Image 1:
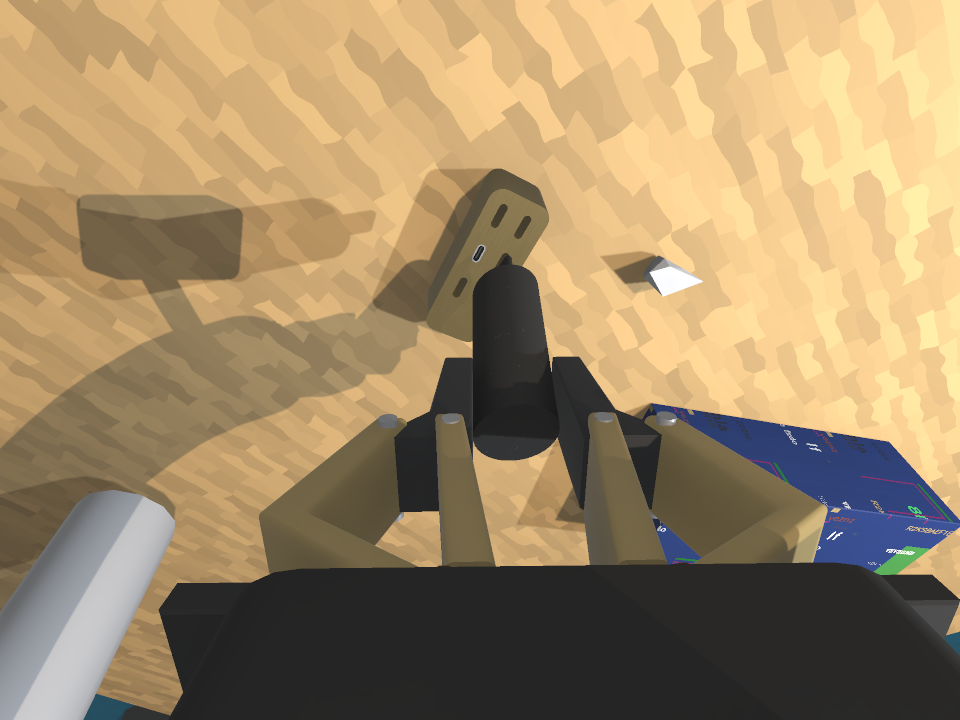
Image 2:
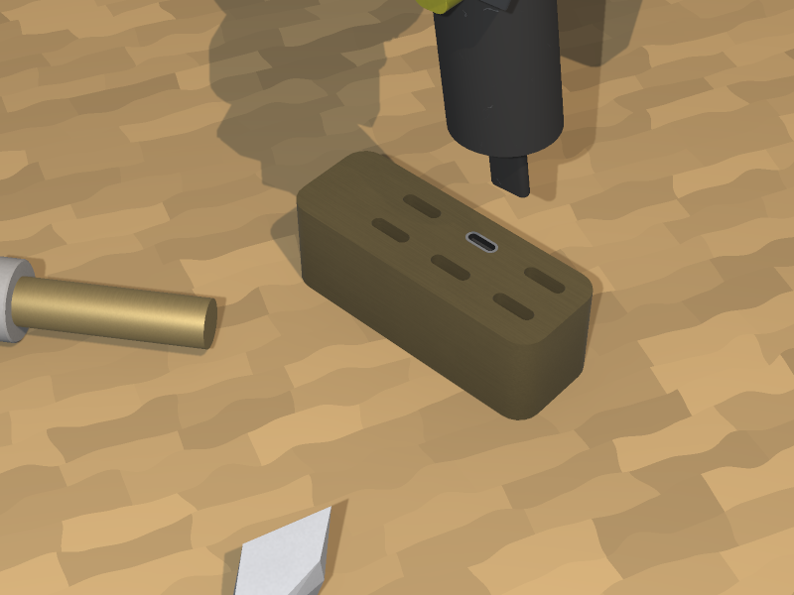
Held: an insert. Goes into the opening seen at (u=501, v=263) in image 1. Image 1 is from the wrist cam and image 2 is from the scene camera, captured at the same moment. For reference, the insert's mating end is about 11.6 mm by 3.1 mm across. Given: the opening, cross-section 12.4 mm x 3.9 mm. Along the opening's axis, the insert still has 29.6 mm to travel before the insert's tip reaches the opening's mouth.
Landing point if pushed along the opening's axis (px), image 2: x=505, y=272
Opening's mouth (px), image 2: x=450, y=267

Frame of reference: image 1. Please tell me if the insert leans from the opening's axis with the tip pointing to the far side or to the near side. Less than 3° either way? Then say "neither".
Near side

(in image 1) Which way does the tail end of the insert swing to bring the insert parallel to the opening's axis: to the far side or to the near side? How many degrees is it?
Near side, 6.8°
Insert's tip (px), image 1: x=503, y=265
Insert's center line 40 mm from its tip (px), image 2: x=498, y=51
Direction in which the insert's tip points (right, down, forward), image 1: [-0.01, -0.70, 0.71]
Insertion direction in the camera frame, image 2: [0.01, 0.69, 0.72]
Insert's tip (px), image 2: x=510, y=187

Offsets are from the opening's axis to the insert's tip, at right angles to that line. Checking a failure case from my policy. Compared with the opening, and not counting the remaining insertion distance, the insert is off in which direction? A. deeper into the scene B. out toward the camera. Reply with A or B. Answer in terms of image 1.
B
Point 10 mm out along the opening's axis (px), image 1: x=502, y=273
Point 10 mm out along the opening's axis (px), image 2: x=451, y=239

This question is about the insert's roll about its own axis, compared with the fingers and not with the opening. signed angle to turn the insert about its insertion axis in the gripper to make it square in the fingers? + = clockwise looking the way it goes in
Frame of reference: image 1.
-28.9°

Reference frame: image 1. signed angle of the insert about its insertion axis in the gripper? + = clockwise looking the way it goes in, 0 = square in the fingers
+28.9°
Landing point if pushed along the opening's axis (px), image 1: x=498, y=236

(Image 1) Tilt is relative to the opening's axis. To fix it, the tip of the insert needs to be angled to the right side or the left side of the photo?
It needs to be angled to the left side.

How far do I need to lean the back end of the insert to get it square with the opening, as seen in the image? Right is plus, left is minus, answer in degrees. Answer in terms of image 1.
2.5°

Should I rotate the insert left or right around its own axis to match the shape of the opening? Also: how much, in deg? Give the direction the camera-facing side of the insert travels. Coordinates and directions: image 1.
Left, 1.7°
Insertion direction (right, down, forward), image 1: [-0.04, -0.61, 0.79]
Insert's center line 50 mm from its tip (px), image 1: x=509, y=344

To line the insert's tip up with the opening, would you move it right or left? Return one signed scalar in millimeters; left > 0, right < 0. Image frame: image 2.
14.4

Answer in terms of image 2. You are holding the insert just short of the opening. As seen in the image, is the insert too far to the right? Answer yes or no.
Yes
